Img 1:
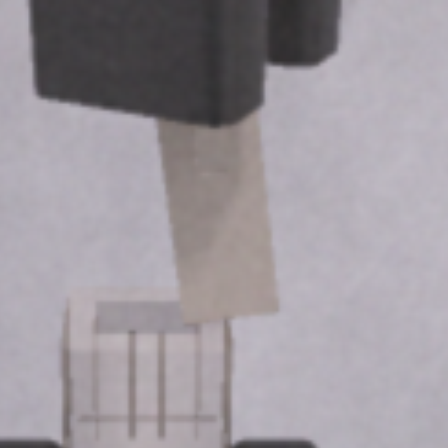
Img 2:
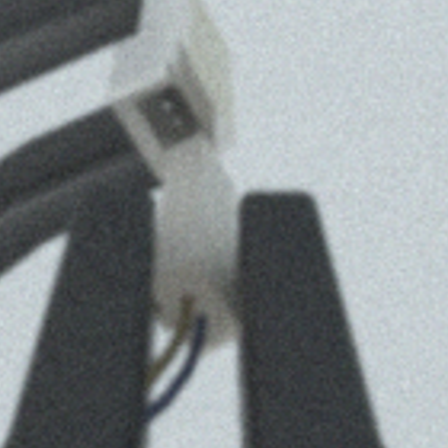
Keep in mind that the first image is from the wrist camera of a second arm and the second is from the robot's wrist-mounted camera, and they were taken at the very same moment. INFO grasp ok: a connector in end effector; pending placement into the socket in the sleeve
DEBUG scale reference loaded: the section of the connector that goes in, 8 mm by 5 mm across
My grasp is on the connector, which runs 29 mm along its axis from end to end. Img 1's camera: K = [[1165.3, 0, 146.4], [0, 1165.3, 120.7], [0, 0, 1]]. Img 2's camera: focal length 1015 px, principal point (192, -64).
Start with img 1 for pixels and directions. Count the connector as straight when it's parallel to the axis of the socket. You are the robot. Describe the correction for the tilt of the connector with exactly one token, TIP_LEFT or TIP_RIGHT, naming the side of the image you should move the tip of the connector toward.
TIP_LEFT

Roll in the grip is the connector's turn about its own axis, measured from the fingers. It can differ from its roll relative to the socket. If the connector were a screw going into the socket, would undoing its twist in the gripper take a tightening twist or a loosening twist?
It would take a tightening twist of 30 degrees.

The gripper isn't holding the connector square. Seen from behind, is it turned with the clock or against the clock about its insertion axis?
It's turned against the clock.

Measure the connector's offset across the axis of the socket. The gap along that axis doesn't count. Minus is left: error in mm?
7 mm

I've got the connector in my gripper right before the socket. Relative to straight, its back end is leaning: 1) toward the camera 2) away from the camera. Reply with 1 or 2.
2
